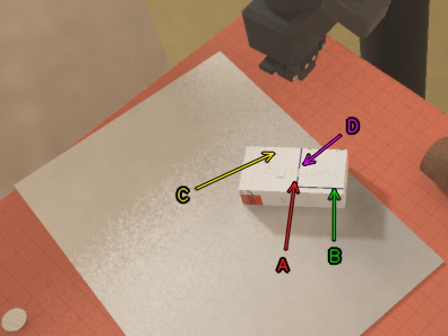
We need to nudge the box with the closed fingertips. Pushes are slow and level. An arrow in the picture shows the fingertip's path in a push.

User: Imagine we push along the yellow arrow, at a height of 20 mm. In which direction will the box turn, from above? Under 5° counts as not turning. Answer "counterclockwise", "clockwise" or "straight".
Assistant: clockwise
